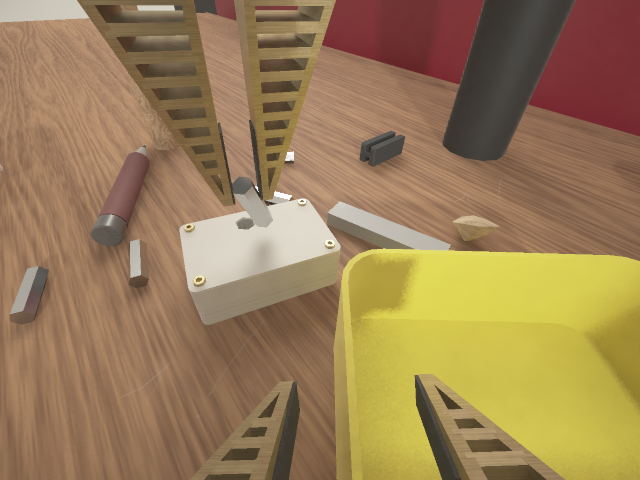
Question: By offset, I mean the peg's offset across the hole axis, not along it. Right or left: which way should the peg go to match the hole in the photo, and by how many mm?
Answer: Left, 10.7 mm
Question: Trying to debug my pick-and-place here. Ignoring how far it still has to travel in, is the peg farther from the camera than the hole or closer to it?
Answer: Closer
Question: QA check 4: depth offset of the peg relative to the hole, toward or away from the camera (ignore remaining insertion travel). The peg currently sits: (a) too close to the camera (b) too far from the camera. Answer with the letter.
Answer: a
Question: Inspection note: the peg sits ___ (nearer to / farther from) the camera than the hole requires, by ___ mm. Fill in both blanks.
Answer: Nearer to, 10.2 mm
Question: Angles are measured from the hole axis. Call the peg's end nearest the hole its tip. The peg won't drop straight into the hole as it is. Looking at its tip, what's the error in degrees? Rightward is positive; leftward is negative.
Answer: +15.3°
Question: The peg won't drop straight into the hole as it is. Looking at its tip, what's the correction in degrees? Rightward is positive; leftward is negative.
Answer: -15.3°
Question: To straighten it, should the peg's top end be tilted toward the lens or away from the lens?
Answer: Away from the lens, 20.0 degrees.
